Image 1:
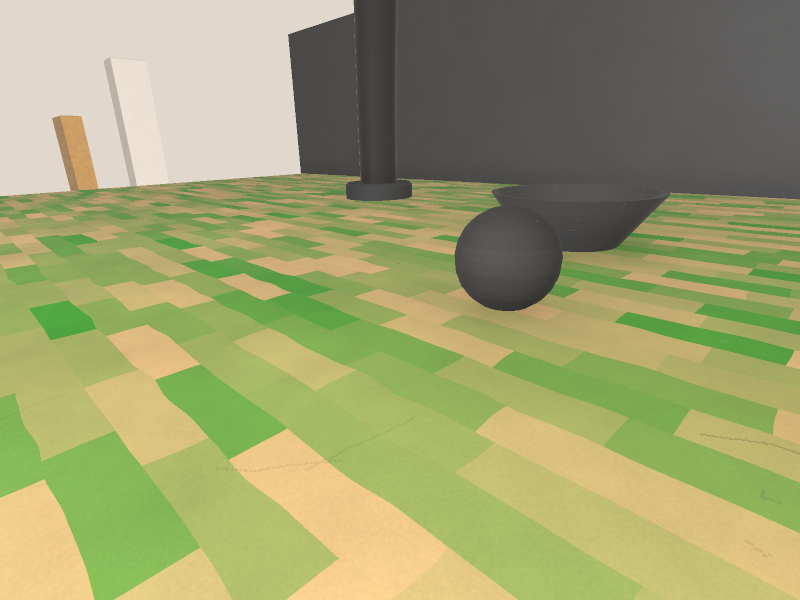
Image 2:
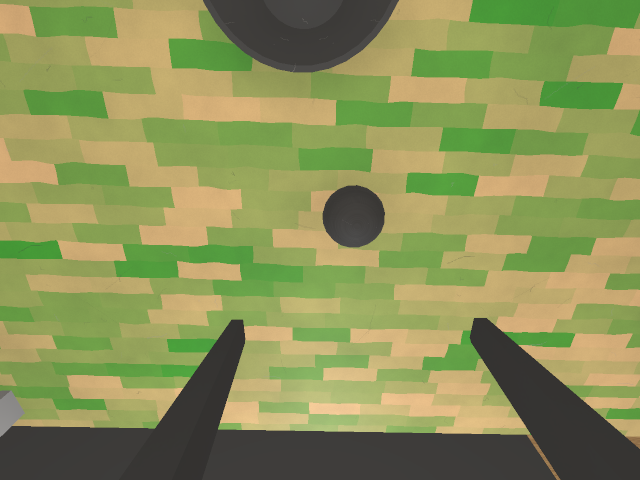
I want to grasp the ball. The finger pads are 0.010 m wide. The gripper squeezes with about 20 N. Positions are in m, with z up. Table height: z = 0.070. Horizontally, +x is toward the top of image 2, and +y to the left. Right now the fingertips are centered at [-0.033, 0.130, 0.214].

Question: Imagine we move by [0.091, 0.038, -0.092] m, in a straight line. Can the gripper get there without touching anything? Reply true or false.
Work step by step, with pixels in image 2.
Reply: Path of the gripper's tip: [358, 328] to [273, 74]
Height above the table: 0.144 m to 0.052 m
Nothing is in the way.
Answer: true
